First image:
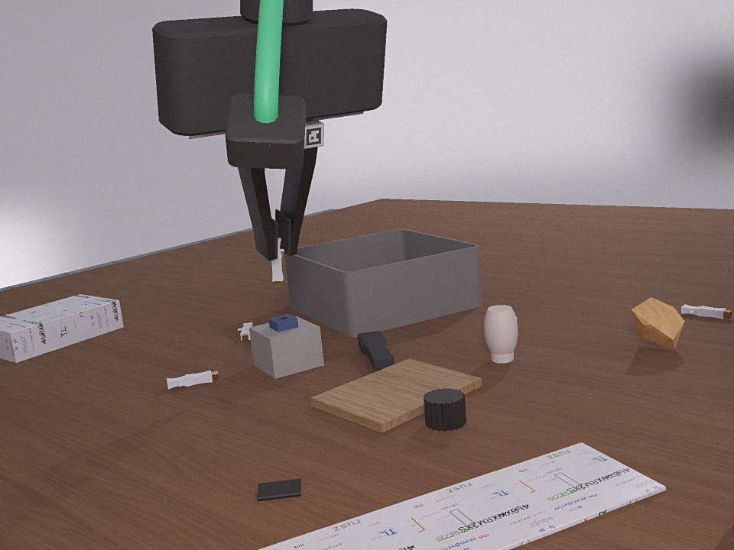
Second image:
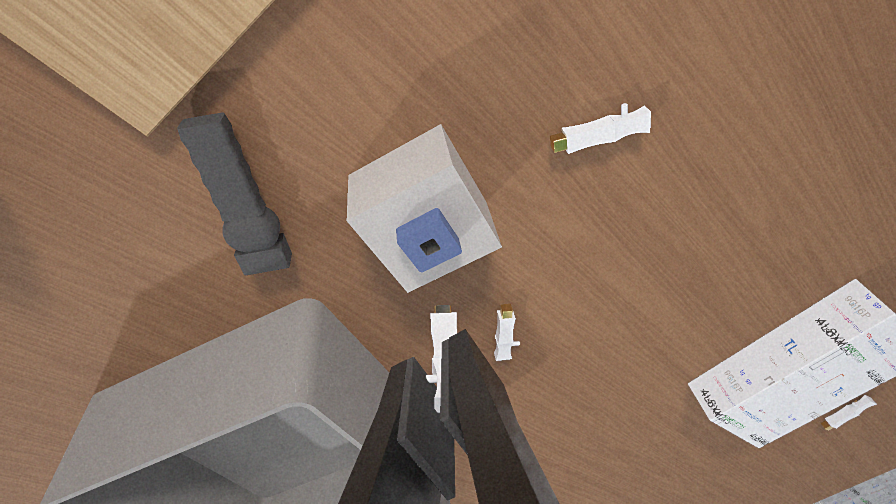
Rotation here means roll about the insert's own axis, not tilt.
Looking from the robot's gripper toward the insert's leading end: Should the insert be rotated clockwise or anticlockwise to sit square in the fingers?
Anticlockwise

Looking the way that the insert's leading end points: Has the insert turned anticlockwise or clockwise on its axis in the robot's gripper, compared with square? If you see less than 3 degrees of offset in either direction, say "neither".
Clockwise
